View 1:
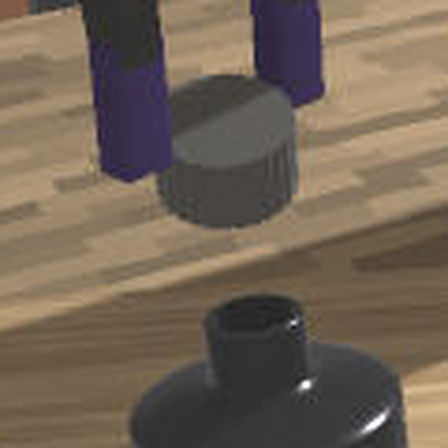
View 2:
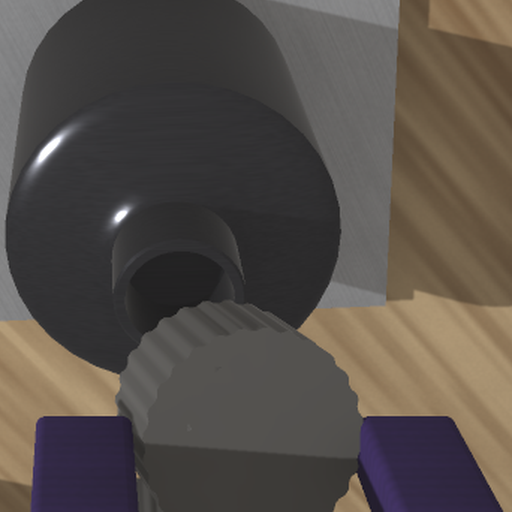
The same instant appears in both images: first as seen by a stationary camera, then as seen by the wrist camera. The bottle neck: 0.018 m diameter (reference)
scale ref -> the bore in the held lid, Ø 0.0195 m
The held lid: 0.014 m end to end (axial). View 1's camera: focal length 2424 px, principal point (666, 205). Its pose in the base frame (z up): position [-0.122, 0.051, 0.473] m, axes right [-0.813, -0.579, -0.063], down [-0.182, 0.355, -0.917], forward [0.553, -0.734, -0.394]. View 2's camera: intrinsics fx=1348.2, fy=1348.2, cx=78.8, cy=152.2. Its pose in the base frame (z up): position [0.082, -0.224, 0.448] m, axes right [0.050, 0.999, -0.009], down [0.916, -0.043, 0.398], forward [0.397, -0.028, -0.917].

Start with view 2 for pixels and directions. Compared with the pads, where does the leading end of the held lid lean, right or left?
Left
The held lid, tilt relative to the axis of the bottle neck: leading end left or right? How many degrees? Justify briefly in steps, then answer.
Leading end at (217, 403)
10 mm back along its center line: (242, 429)
If it were straight, that would be at (225, 455)
The difference has a component of 21.0 px right
At about 9.23 px/mm, that's 21.0 / 9.23 = 2.3 mm
Its rear end leans asin(2.3 / 10) = 13° that way, so its leading end points left
Answer: Left, 13°
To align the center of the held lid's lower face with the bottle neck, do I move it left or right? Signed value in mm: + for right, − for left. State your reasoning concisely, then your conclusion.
Leading end at (217, 403), bottle neck at (179, 299)
Gap along the axis ≈ 27.0 mm
Pushed straight on, it lands at (200, 289)
Its miss has a component of 21.8 px right
Scale that way ≈ 7.46 px/mm
Offset = 21.8 / 7.46 = 2.9 mm
Answer: -2.9
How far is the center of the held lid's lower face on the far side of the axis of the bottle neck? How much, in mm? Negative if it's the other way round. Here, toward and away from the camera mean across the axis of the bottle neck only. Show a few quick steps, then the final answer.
View 2: leading end at (217, 403), bottle neck at (179, 299)
View 1: leading end at (227, 181), bottle neck at (253, 314)
Let g be the gap along the axis, d the offset away from view 2's camera, and s the offset to the right in view 2
s ≈ 2.9 mm
In view 2 it looks 12.3 mm out along the axis: 0.5 g + 0.87 d - 0.01 s = 12.3
In view 1 it looks 23.2 mm out along the axis: 0.91 g + 0.28 d - 0.31 s = 23.2
Solving: g = 26.9 mm, d = -1.3 mm
Answer: -1.3
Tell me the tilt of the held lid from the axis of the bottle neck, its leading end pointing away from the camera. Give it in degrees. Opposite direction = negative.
+16
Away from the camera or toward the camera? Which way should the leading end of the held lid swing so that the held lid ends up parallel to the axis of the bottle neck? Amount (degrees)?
Toward, 16°
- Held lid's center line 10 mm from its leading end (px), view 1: (224, 138)
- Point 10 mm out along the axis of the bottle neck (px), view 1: (245, 263)
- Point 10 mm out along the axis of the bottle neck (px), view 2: (184, 338)
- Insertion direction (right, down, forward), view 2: [0.01, -0.40, 0.92]
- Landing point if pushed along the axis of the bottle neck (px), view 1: (248, 322)
